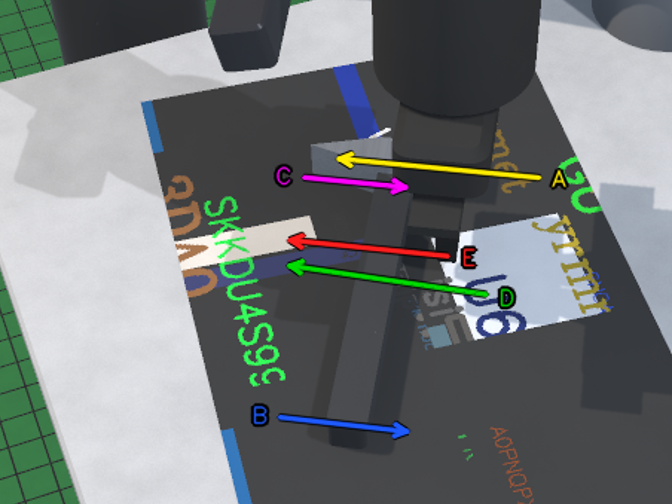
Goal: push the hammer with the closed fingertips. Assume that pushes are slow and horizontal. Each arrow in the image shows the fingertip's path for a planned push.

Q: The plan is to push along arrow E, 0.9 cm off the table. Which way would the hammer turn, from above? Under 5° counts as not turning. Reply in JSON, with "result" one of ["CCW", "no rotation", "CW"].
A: {"result": "CW"}

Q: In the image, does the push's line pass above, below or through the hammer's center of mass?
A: Below it

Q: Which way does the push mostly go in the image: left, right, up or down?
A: left

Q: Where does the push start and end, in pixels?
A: From [447, 256] to [290, 240]
